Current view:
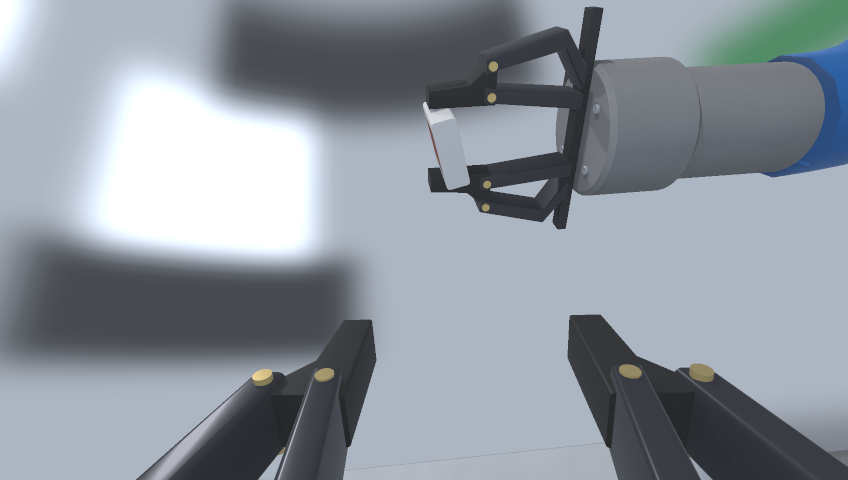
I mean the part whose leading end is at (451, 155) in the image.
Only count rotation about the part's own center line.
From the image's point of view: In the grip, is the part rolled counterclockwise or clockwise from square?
counterclockwise
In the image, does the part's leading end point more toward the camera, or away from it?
toward
